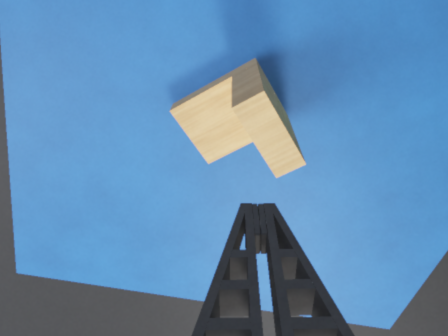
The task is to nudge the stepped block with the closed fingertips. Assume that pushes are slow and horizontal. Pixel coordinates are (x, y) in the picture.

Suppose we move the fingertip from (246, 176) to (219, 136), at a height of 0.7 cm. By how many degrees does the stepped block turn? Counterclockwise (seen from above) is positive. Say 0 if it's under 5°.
-23

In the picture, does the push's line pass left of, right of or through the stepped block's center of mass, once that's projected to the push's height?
Left of it

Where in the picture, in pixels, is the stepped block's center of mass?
(247, 114)

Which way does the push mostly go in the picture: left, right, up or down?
up
